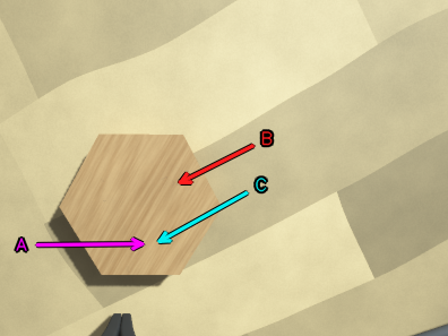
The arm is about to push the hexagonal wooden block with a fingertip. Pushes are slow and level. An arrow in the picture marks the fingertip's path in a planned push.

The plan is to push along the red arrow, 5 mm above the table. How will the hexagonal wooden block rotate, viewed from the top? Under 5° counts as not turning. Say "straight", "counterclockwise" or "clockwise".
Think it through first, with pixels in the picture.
The push goes from (252, 145) to (180, 182).
In the picture, it goes mostly left.
The center of mass is at (141, 205).
The push's line passes through the center of mass.
Pushing left, through the center of mass, slides it with almost no turn.
Answer: straight
